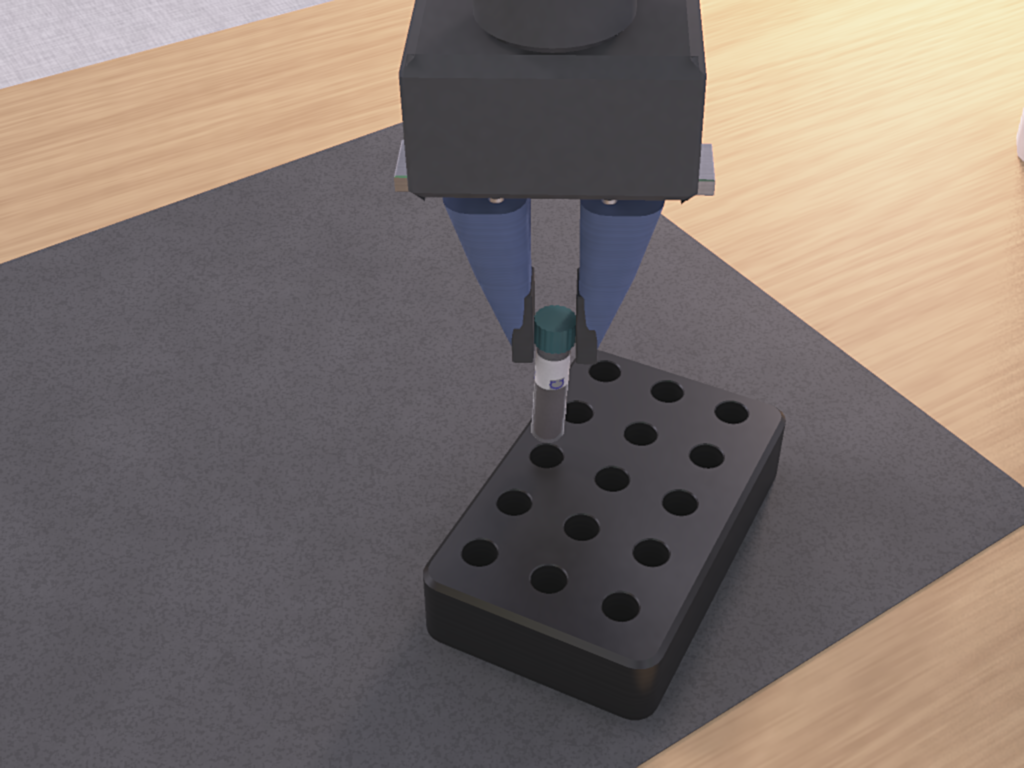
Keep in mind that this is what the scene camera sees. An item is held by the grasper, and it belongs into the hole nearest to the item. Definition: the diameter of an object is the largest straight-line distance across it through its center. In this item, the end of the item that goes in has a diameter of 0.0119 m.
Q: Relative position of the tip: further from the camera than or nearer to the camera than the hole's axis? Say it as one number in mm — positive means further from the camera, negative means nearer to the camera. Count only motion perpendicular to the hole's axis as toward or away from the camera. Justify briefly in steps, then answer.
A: Tip at (547, 432), hole at (546, 455)
Gap along the axis ≈ 8.8 mm
Pushed straight in, it lands at (547, 449)
Its miss has a component of 5.8 px further from the camera
Scale that way ≈ 1.91 px/mm
Offset = 5.8 / 1.91 = 3.0 mm
So: 3.0
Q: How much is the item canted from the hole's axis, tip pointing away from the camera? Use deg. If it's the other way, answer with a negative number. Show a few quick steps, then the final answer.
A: If it were straight, the item would be seen about 46° from end-on
It's seen about 46° from end-on
Its top leans 46 - 46 = 0°
So: 0
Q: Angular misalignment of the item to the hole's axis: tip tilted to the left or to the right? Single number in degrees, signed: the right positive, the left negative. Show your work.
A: Tip at (547, 432)
50 mm back along its center line: (555, 327)
If it were straight, that would be at (549, 326)
The difference has a component of 5.7 px to the right
At about 2.93 px/mm, that's 5.7 / 2.93 = 1.9 mm
Its top leans asin(1.9 / 50) = 2° that way, so its tip points to the left
So: -2
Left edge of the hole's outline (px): (529, 455)
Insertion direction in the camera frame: [0.00, 0.74, 0.67]
